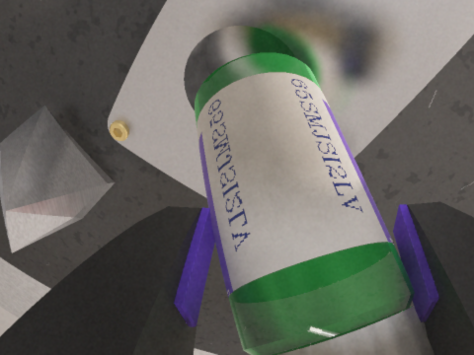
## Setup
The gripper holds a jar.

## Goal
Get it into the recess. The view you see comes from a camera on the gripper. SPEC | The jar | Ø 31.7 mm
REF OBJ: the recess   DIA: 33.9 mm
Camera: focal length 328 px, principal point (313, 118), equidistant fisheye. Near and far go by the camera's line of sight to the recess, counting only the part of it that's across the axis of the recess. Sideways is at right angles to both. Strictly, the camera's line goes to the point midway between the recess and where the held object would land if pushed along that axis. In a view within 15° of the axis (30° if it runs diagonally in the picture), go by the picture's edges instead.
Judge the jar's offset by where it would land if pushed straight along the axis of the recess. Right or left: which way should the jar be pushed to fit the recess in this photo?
It should be pushed to the left.

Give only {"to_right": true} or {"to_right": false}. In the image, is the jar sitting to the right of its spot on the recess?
{"to_right": true}

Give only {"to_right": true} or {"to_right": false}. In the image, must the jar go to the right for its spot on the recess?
{"to_right": false}

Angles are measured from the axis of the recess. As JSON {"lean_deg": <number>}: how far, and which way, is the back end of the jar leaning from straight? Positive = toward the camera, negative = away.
{"lean_deg": -15}

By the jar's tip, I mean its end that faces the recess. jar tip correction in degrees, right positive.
24

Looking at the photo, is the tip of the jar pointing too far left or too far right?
It's pointing too far left.
